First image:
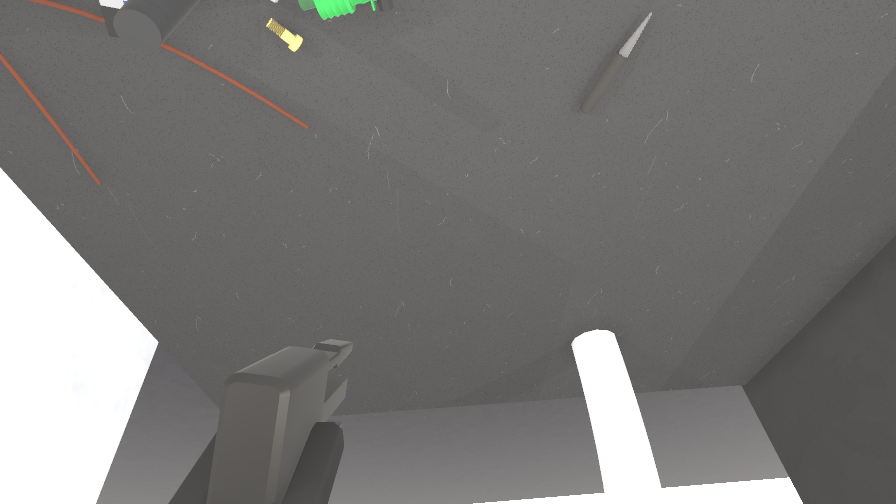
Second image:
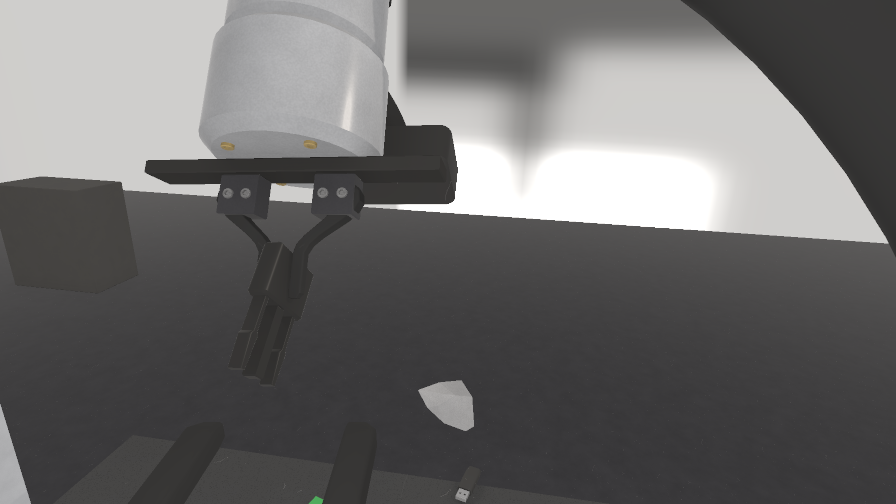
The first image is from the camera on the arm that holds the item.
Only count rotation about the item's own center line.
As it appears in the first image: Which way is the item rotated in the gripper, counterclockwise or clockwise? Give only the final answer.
Clockwise
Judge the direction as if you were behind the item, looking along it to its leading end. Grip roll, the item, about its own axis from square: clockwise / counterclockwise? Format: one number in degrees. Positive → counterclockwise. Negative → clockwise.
-7.5
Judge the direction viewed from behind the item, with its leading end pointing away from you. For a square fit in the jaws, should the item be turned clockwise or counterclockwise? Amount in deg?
7.5° counterclockwise
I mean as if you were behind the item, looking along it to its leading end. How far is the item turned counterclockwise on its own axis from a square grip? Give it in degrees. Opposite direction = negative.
-7.5
